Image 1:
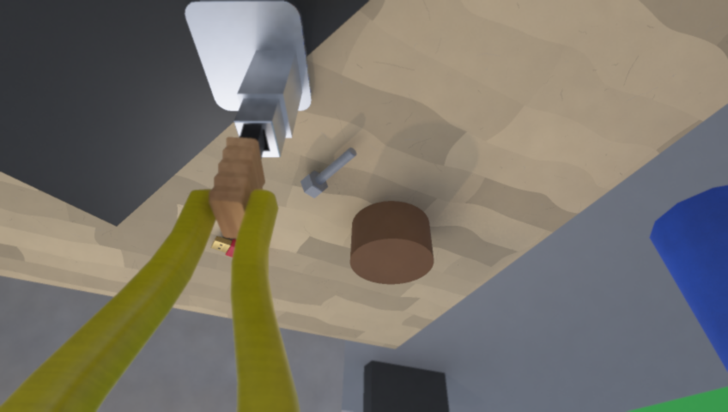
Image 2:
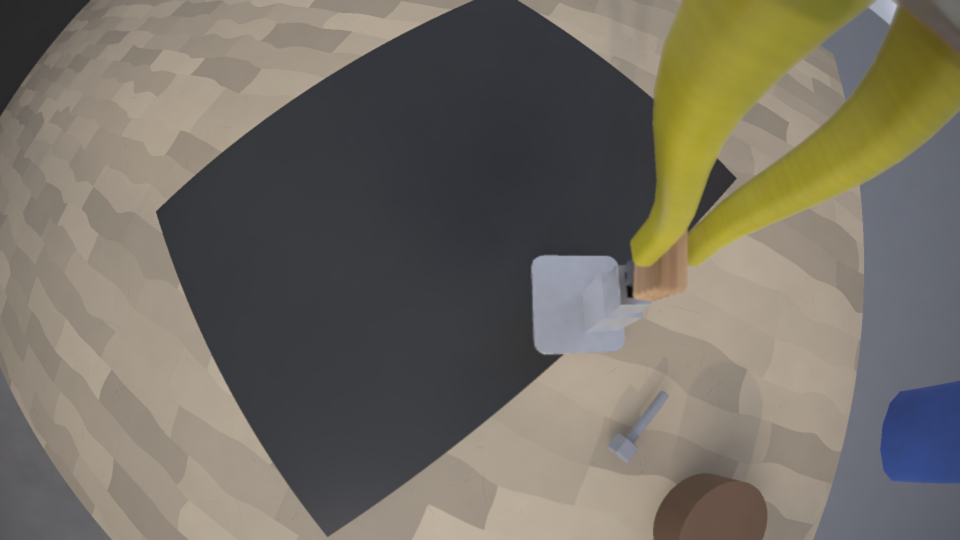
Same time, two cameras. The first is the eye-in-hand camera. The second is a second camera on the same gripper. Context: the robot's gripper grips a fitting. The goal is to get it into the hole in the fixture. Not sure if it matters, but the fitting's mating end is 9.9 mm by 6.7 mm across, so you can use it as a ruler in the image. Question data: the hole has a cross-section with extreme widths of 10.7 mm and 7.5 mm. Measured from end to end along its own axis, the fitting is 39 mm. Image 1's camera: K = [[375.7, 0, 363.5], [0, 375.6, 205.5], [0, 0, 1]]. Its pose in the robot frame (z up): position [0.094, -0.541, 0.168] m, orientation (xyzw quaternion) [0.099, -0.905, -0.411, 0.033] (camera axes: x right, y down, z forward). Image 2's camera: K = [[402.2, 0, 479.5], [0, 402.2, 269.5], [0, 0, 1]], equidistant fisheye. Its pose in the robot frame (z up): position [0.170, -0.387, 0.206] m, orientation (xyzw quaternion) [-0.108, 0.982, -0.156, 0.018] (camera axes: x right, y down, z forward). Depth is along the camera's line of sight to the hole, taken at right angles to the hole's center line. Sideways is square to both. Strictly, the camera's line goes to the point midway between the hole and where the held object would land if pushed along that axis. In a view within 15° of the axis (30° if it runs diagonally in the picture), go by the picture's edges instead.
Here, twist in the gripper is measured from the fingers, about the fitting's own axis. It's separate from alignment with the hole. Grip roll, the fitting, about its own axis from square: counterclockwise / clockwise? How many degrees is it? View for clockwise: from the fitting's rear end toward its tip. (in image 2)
7° clockwise
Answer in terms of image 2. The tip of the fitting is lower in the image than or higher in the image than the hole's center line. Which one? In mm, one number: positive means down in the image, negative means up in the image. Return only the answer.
-4
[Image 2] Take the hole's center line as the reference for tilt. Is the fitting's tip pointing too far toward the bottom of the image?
No
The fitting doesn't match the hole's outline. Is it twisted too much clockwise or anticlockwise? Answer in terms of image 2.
clockwise
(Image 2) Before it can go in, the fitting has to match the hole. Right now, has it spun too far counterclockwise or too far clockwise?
clockwise
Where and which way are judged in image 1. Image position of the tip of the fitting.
(254, 133)
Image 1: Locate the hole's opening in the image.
(258, 140)
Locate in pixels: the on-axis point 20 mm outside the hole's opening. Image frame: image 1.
(246, 177)
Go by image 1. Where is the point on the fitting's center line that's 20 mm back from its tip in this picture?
(243, 174)
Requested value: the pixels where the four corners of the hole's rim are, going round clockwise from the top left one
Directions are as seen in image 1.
(244, 129), (264, 129), (270, 151), (251, 151)
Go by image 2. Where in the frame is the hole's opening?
(634, 285)
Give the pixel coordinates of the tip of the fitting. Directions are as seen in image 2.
(633, 274)
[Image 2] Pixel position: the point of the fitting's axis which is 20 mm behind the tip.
(652, 265)
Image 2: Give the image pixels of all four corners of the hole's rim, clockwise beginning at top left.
(624, 272), (641, 272), (643, 297), (627, 297)
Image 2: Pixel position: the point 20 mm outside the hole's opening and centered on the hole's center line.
(653, 270)
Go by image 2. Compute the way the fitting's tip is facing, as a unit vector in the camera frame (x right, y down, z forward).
[0.01, 0.19, 0.98]
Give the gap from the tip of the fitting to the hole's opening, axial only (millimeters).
1
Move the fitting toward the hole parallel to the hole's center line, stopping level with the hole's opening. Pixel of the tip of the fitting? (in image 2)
(633, 275)
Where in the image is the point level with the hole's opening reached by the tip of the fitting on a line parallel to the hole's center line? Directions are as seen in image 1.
(255, 131)
